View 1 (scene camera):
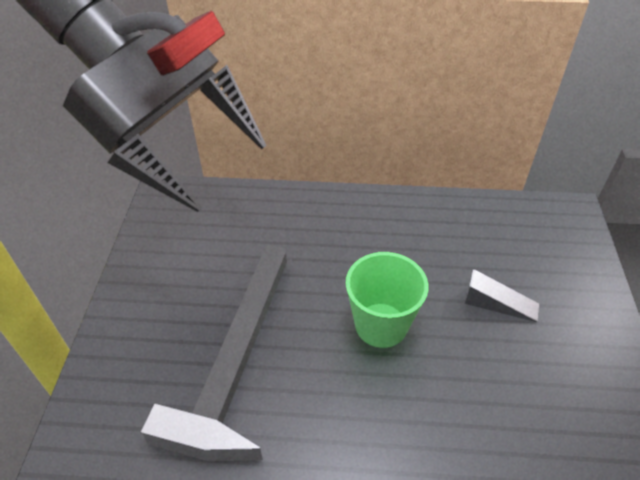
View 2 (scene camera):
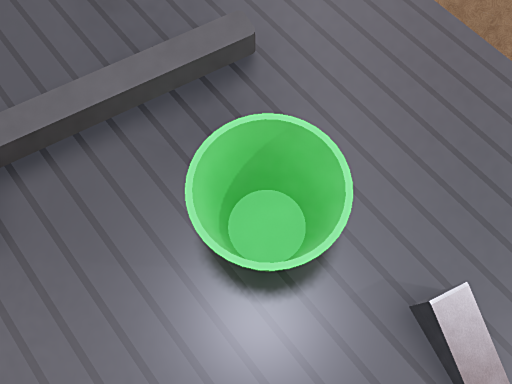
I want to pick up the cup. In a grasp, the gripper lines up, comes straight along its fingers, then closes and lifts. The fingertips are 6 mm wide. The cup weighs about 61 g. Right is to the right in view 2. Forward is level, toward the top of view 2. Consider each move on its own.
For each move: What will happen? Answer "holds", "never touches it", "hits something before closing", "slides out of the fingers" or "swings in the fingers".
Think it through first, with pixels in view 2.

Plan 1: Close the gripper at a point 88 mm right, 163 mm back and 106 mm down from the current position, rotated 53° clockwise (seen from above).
Open fingertips: (262, 146) and (411, 259)
Their height above the table: 47 mm
Way in: a finger hits the cup at (263, 142).
Answer: hits something before closing

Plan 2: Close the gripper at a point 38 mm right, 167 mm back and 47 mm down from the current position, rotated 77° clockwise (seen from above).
Open fingertips: (193, 73) and (296, 274)
Their height above the table: 106 mm
Way in: clear.
Between the pads: nothing. They close 35 mm to the side of it.
Answer: never touches it

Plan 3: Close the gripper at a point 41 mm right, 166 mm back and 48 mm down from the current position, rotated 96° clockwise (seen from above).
Open fingertips: (234, 64) and (262, 284)
Their height above the table: 105 mm
Way in: clear.
Between the pads: nothing. They close 34 mm to the side of it.
Answer: never touches it

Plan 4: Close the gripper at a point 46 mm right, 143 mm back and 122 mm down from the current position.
Open fingertips: (176, 196) and (340, 161)
Their height above the table: 30 mm
Way in: clear.
The fingers overlap it by 19 mm from their tips.
They meet a corner or a slope.
That's too steep for friction to hold.
Answer: slides out of the fingers

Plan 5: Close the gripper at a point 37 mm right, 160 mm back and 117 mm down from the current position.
Open fingertips: (156, 221) and (327, 183)
Their height above the table: 36 mm
Way in: clear.
The fingers overlap it by 42 mm from their tips.
Width at the pads: 67 mm
Once gripped, the pads press on it about 15° from head-on.
Weight: about 61 g
Center of mass: (267, 211)
The pads can hold that.
Answer: holds
